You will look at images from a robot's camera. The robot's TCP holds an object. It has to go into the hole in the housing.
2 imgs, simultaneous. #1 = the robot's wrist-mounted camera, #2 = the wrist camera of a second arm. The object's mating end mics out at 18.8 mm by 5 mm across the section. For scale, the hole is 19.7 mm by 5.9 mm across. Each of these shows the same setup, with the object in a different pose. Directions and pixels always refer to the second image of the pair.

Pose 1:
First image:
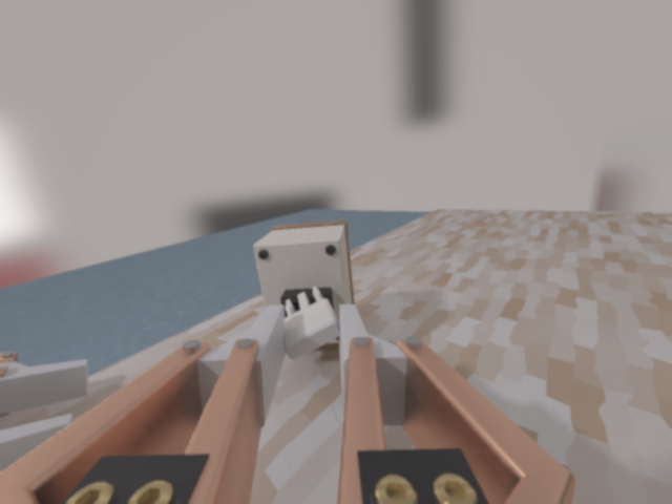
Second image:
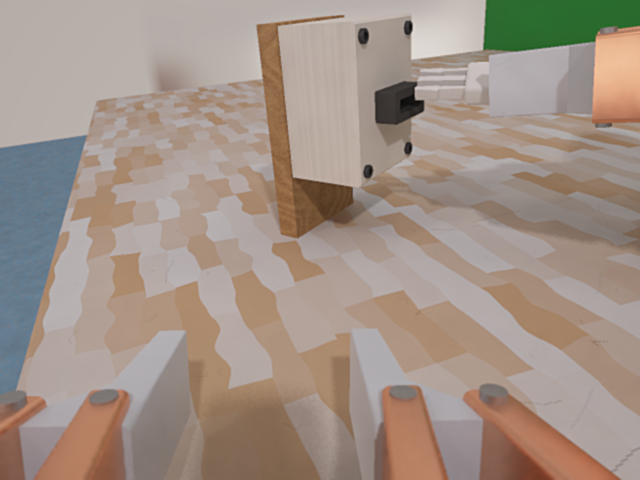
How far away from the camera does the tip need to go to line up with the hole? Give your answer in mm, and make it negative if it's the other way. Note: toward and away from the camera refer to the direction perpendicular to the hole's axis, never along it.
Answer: 1.4
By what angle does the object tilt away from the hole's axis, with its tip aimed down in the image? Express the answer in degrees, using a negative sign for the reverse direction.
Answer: 3
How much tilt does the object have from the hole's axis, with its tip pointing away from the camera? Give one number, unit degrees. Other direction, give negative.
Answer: -18
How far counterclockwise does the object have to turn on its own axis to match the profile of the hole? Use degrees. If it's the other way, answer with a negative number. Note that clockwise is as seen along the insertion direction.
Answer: -18
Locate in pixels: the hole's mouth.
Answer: (410,102)

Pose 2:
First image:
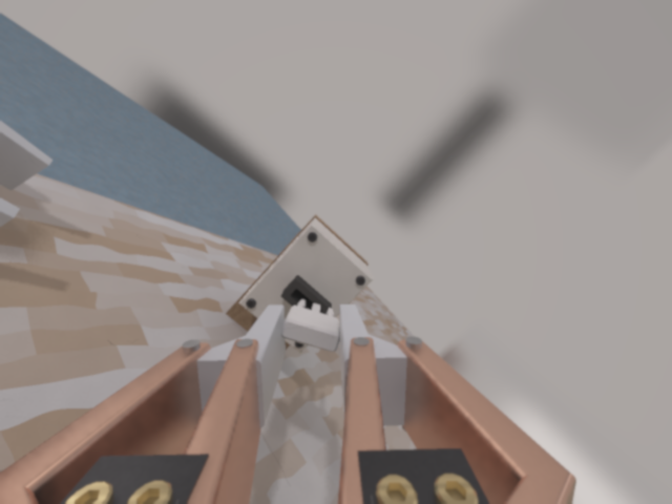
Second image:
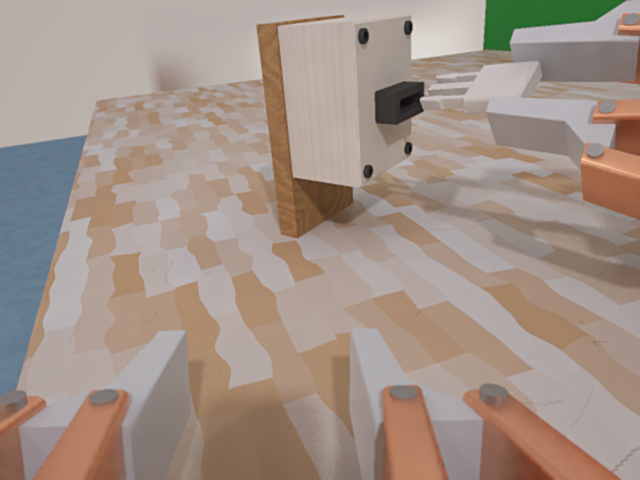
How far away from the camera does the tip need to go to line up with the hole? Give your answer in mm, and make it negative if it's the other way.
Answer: -3.2
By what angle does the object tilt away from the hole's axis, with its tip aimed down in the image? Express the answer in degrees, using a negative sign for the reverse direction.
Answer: 4
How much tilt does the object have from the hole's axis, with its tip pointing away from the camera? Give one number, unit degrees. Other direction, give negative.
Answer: 6
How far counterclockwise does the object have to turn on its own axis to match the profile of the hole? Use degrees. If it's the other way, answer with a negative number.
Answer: -25
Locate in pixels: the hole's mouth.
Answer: (410,102)

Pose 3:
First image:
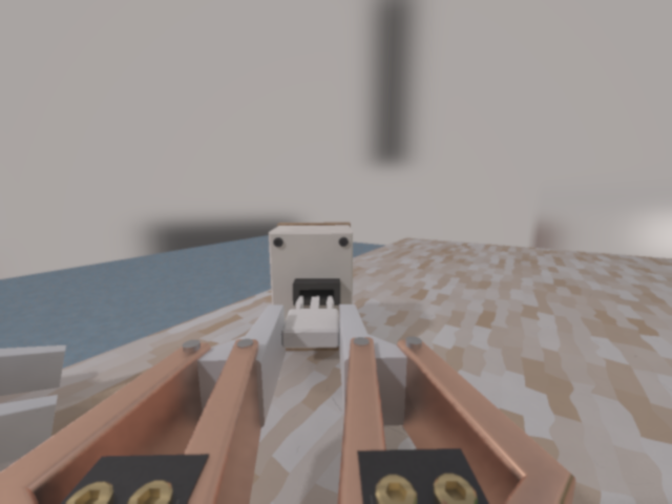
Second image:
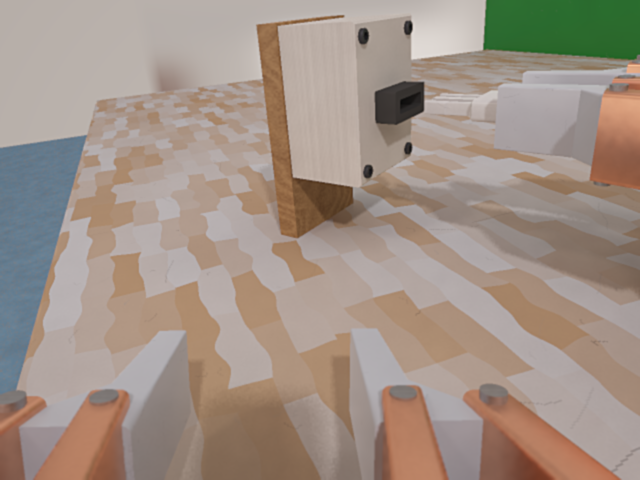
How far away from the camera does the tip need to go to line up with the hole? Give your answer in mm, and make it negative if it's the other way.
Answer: 0.0
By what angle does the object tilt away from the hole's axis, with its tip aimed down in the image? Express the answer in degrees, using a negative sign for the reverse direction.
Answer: 0
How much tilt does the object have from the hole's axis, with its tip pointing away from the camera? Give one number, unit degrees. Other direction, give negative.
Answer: 0
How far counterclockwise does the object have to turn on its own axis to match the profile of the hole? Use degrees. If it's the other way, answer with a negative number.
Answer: 0
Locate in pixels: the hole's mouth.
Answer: (410,102)

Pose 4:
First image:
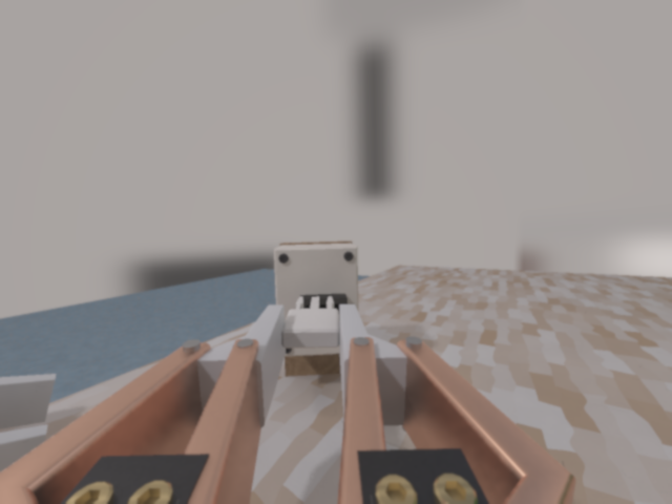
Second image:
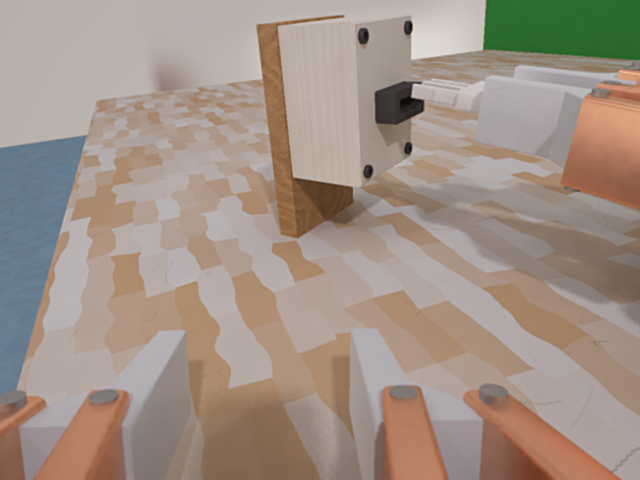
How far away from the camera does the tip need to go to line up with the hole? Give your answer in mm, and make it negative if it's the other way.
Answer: 5.2
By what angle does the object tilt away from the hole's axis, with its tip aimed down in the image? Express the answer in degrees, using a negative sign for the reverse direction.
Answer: -7
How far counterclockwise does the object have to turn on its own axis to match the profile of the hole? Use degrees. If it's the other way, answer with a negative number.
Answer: 1
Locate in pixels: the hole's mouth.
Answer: (410,102)
